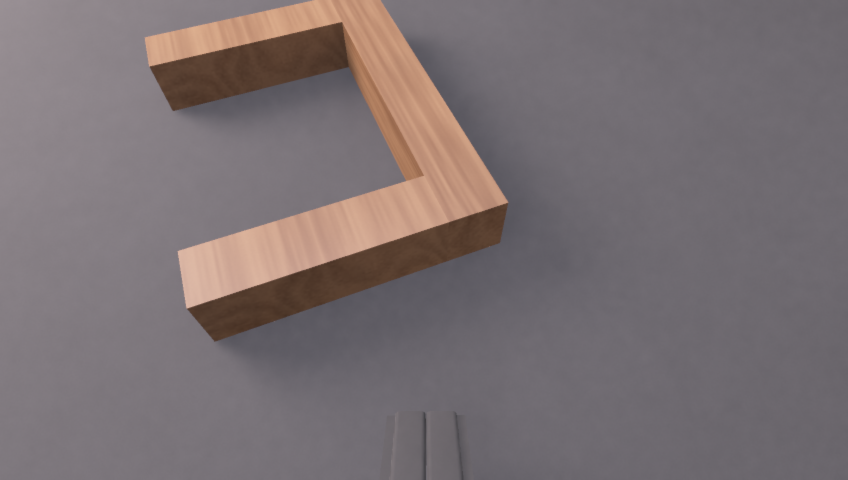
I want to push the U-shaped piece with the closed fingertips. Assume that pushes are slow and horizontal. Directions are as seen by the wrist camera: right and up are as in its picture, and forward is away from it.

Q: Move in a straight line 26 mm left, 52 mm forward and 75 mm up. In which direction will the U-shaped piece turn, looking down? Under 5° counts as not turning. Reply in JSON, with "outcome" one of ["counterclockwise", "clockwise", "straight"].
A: {"outcome": "straight"}

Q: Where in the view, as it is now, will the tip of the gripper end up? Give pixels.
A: (364, 209)

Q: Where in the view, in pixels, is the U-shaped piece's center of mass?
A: (339, 123)

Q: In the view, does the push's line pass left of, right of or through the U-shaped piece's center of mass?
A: Through it

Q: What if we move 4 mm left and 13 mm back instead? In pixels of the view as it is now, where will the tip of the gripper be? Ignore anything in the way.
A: (413, 451)

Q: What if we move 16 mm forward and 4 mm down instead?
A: (425, 429)
